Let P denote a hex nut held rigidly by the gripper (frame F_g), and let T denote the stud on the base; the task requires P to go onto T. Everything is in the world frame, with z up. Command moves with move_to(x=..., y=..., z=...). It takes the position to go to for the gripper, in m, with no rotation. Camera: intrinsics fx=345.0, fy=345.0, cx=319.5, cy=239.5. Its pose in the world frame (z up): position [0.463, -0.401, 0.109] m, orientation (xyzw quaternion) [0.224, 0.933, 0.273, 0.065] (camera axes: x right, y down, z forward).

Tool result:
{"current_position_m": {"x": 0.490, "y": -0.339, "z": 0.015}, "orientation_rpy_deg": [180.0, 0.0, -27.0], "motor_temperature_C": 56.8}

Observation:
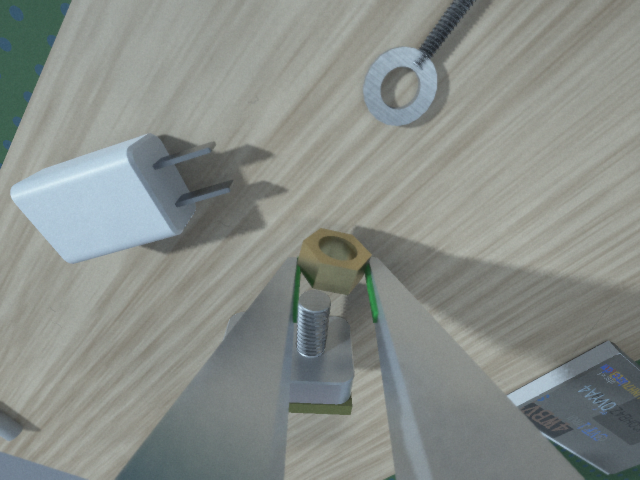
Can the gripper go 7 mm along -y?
move_to(x=0.490, y=-0.346, z=0.015)
